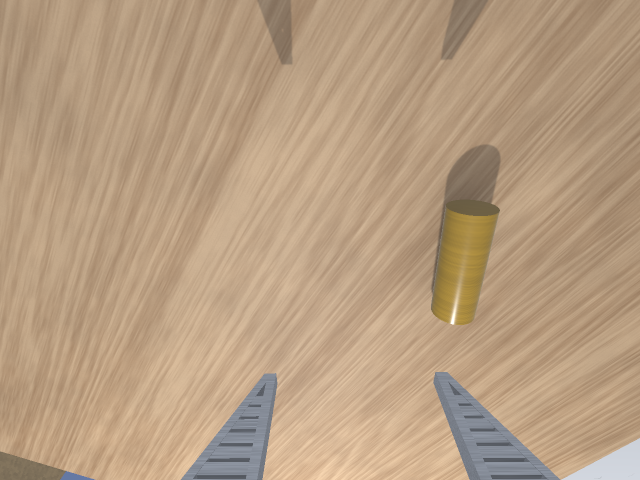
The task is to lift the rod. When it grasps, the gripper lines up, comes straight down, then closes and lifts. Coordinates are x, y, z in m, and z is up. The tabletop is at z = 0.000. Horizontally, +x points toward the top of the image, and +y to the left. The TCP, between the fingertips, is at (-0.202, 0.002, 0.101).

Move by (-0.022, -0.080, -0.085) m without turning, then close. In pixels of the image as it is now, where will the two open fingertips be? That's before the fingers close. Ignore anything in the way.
(407, 297) and (501, 296)

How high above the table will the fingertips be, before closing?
0.016 m

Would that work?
Yes

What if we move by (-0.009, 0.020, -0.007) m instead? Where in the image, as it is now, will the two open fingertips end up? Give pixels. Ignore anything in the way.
(237, 378) and (382, 377)

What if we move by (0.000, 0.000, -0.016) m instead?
(282, 348) and (423, 347)
